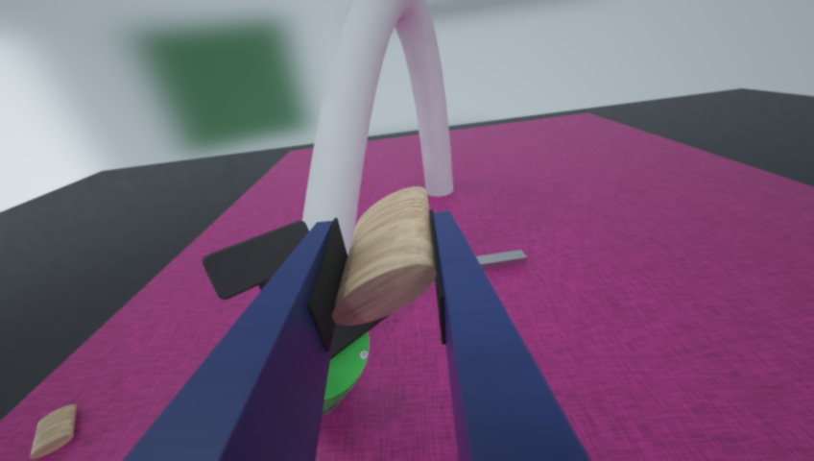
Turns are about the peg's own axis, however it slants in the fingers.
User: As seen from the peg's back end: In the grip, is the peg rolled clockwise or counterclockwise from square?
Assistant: counterclockwise
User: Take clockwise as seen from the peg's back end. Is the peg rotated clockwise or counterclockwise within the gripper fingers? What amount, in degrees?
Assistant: counterclockwise, 30°
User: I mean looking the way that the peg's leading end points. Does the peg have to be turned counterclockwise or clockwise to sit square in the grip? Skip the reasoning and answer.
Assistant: clockwise
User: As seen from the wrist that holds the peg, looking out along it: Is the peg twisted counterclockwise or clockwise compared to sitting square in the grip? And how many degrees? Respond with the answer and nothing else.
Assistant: counterclockwise, 30°
